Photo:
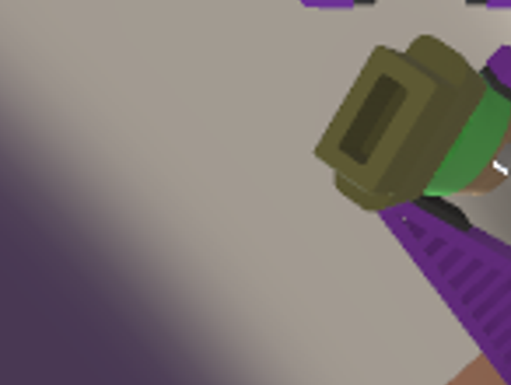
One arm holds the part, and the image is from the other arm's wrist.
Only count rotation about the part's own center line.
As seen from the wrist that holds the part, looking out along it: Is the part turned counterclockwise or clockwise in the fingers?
Clockwise
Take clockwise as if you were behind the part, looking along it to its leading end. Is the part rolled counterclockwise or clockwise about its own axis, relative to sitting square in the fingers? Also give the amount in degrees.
14° clockwise
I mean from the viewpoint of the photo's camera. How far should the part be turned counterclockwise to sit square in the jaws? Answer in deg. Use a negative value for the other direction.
-14
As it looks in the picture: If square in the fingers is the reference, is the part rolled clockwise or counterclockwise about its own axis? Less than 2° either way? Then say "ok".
Counterclockwise
